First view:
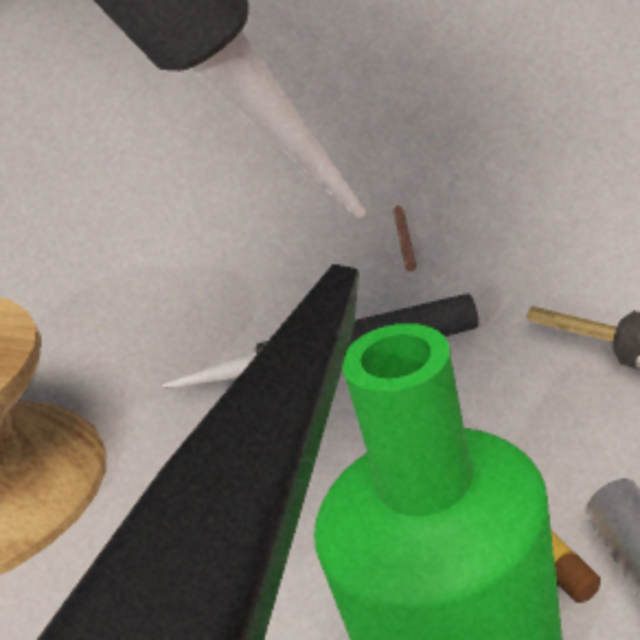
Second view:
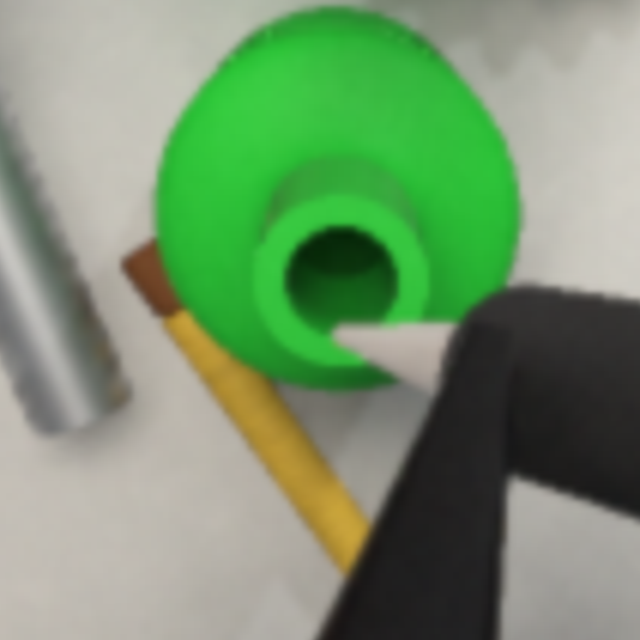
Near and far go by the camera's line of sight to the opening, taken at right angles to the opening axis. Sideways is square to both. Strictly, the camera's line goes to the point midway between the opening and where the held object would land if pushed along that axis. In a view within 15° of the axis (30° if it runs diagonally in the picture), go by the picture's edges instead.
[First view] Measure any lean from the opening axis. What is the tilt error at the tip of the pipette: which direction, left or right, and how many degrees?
Right, 25°
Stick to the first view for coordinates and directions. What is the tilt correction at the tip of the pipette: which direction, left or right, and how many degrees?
Left, 25°
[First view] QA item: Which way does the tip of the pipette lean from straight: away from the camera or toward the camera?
The tip leans 2° away from the camera.
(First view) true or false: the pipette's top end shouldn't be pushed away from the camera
false
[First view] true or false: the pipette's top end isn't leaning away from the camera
true
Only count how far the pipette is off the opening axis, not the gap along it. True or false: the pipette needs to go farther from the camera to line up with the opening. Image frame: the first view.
True
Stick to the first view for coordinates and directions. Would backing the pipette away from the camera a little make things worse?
No
